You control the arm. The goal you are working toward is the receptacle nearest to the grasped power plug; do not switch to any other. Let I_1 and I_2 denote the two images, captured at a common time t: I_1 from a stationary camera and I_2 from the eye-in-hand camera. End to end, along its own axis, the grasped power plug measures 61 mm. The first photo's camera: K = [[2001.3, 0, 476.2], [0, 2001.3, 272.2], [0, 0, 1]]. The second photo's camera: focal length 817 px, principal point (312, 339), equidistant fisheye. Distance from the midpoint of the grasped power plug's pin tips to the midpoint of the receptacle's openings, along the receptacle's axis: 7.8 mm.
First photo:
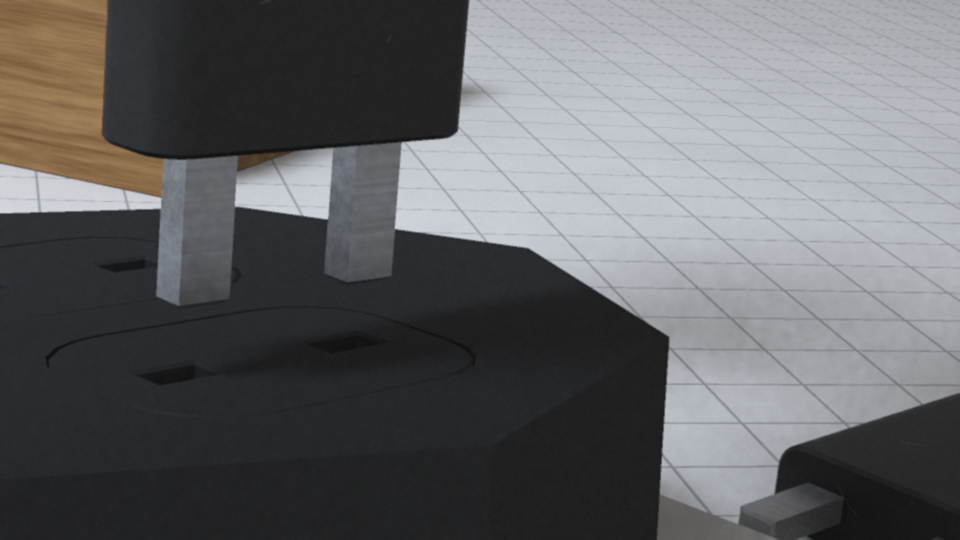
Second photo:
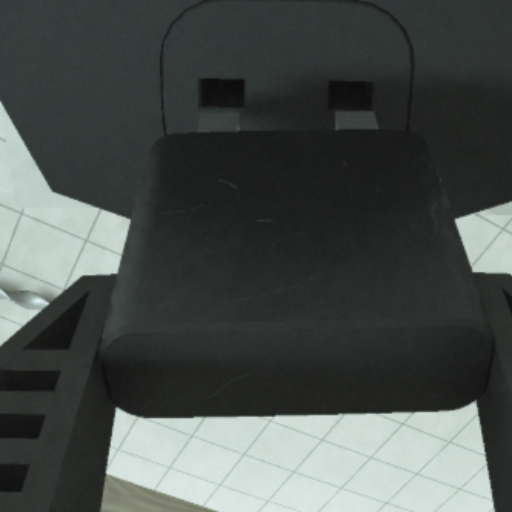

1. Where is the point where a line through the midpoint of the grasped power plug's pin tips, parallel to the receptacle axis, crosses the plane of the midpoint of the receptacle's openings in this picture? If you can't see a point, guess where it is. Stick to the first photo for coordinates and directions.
(276, 360)
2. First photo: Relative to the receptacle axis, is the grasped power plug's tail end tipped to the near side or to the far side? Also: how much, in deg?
Near side, 1 deg
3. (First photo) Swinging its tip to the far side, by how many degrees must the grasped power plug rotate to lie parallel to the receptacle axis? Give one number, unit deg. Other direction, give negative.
-1
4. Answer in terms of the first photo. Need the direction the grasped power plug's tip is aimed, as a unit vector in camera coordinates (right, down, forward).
[-0.09, 0.97, 0.25]
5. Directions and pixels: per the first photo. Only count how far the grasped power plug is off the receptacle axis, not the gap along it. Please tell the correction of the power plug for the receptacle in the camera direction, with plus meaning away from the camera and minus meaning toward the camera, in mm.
+1.4 mm
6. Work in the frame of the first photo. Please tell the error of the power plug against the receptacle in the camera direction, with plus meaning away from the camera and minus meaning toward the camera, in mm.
-1.4 mm
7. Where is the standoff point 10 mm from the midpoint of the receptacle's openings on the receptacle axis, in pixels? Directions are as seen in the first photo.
(265, 266)
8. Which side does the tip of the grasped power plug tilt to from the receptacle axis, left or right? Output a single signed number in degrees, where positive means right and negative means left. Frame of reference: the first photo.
-3
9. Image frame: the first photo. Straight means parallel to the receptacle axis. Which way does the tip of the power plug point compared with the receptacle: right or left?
Left
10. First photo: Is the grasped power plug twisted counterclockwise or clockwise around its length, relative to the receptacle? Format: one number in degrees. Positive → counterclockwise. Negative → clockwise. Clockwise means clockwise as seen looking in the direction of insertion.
2
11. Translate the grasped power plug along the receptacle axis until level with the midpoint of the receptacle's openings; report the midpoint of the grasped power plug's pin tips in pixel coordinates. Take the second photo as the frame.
(287, 105)
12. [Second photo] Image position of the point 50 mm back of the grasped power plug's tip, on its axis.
(295, 307)
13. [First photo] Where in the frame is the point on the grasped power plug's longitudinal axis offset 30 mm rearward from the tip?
(296, 9)
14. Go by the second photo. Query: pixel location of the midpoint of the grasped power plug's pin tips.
(287, 121)
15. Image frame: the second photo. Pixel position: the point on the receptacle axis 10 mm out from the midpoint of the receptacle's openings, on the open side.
(285, 115)
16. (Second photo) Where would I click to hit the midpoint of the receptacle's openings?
(286, 94)
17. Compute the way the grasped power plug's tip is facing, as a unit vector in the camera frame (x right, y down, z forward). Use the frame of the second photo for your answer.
[-0.04, -0.64, 0.77]
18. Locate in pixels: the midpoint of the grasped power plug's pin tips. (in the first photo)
(278, 290)
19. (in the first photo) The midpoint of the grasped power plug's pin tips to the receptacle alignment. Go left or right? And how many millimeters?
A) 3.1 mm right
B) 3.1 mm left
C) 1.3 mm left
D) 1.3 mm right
C
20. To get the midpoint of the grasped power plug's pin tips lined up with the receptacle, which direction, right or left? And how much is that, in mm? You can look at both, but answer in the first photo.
Left, 1.3 mm
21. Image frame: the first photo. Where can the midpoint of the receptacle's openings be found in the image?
(264, 356)
